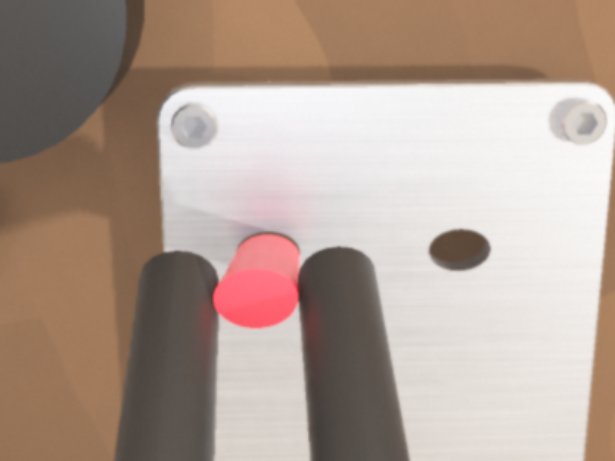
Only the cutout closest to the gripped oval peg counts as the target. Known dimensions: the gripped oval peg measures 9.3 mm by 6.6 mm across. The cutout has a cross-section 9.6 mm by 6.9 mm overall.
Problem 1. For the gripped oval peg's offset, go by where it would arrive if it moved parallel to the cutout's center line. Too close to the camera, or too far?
Too close.
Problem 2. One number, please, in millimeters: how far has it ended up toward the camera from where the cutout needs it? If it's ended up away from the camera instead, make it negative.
+0.8 mm
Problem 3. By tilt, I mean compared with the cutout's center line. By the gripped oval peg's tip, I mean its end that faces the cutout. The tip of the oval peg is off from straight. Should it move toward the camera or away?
toward
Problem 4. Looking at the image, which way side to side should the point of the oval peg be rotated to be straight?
Left
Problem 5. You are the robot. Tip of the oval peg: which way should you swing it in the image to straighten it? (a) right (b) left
b
